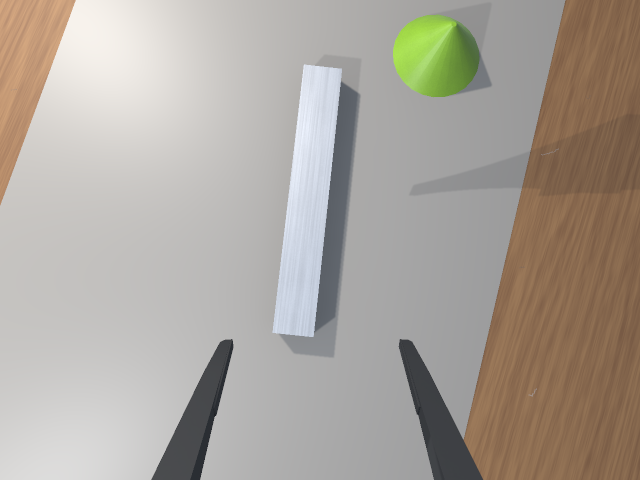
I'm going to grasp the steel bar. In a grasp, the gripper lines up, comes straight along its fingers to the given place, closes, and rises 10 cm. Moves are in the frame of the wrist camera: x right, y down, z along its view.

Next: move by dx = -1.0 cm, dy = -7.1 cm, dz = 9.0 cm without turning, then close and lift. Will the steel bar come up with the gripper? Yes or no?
Yes

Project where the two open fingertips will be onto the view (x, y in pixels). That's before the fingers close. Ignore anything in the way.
(250, 189) and (352, 190)

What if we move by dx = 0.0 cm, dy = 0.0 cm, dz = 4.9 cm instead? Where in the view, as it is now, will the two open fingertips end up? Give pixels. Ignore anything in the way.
(255, 316) and (378, 316)
